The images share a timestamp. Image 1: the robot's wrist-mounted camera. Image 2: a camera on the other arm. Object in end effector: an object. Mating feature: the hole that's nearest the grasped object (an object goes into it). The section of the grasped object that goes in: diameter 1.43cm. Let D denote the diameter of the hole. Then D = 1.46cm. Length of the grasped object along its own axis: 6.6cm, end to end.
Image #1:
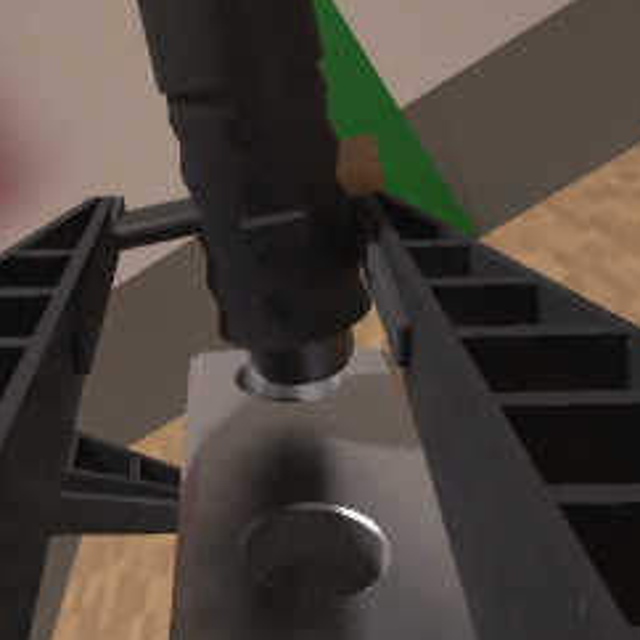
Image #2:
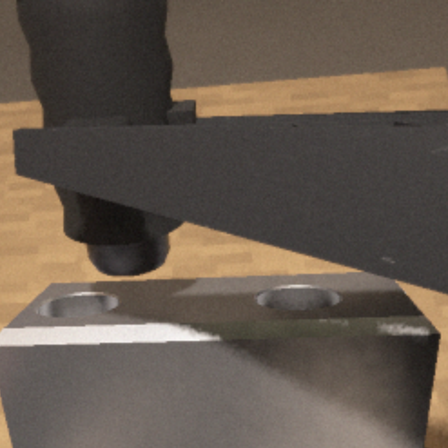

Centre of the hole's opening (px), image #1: (286, 377)

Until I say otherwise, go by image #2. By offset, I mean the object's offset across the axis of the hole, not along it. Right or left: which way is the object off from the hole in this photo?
It's off to the right.

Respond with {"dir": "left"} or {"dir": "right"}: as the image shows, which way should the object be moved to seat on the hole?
{"dir": "left"}

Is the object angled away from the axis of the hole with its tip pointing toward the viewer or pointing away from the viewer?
Away

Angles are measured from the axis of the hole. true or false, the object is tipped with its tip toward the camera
false

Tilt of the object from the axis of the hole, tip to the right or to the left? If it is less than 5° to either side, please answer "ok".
ok

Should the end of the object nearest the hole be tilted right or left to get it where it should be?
left
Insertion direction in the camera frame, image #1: [0.03, 0.98, 0.21]
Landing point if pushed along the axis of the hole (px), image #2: (134, 299)
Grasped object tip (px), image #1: (304, 363)
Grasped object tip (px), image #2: (130, 261)
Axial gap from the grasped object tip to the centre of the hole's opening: 7 mm
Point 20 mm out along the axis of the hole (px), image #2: (60, 184)
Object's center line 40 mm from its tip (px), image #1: (240, 71)
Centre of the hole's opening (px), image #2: (78, 303)
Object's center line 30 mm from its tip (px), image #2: (101, 62)
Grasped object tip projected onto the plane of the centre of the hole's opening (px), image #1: (305, 409)

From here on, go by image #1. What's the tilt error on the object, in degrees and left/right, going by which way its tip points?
11° right

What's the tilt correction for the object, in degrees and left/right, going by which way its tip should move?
11° left
